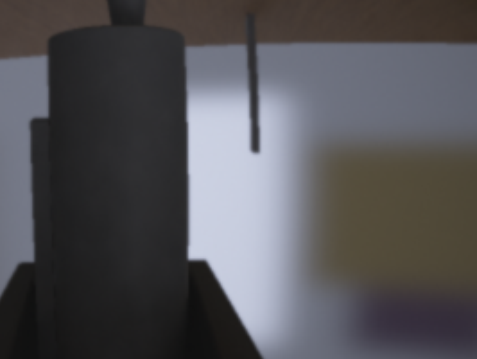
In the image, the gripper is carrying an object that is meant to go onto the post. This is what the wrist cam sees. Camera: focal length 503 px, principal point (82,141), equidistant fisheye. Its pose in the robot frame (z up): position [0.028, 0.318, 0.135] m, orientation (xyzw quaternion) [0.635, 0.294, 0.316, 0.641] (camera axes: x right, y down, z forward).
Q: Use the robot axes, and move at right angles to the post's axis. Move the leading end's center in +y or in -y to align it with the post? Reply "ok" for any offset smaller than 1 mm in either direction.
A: +y
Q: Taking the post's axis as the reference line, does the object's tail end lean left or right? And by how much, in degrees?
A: 0°
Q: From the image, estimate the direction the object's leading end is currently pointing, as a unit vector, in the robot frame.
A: [0.00, 0.00, -1.00]
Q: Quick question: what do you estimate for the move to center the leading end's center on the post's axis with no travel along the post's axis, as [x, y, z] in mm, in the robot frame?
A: [1.0, 1.4, 0.0]
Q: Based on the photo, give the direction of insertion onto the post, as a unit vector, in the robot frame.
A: [0.00, 0.00, -1.00]
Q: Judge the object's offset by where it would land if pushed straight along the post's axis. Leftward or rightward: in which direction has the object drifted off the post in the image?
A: Leftward
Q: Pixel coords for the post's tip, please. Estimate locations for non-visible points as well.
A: (127,28)
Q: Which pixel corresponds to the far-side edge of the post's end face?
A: (127,31)
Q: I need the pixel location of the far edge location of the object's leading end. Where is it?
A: (117,49)
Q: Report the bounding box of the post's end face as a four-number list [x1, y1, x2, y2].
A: [111, 24, 143, 31]
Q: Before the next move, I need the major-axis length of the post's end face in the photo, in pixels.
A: 32 px
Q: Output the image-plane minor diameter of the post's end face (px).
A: 6 px
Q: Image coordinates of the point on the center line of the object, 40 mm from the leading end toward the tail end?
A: (121,322)
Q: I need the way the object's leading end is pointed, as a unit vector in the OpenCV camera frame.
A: [-0.02, -1.00, -0.02]
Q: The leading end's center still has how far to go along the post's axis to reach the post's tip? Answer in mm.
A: 1.4 mm
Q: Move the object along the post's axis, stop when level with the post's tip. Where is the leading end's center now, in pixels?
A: (115,28)
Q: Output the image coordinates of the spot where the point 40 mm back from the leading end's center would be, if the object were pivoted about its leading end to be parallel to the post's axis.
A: (121,322)
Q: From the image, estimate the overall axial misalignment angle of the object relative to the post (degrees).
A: 0°
